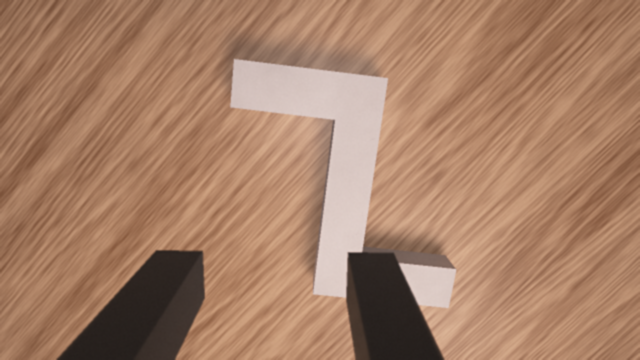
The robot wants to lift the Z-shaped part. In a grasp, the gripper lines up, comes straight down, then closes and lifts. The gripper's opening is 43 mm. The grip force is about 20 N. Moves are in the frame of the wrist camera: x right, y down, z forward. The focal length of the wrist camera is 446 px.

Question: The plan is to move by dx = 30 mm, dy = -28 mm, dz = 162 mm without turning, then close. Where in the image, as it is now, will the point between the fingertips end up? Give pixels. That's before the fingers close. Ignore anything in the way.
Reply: (345, 181)

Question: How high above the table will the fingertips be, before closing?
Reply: 8 mm

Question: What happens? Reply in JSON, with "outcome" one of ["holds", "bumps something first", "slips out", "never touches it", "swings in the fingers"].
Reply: {"outcome": "holds"}
